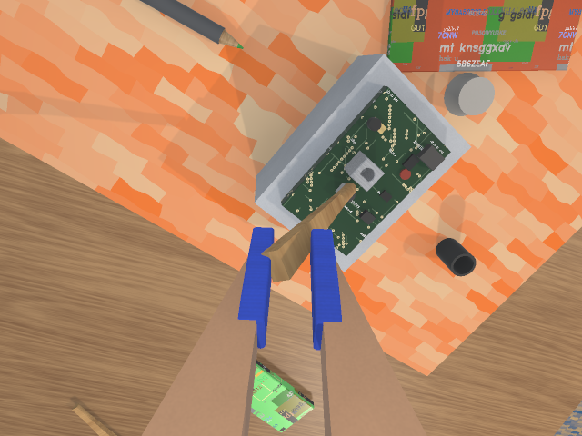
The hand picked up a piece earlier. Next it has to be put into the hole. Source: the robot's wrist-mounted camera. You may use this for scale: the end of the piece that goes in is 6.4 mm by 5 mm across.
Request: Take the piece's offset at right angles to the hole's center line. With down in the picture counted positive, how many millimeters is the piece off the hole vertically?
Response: 6.2 mm
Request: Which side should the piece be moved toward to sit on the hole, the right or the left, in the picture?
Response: right
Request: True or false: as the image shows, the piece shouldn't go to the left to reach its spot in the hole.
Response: True
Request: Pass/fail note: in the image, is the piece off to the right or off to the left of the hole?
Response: Off to the left
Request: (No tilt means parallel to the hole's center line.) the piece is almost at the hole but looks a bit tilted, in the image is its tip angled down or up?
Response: its tip is angled up.
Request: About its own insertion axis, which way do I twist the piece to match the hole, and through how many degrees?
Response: Counterclockwise, through 26 degrees.
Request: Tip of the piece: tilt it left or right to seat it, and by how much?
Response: Left by 29°
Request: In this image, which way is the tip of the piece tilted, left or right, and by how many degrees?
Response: Right, 29 degrees
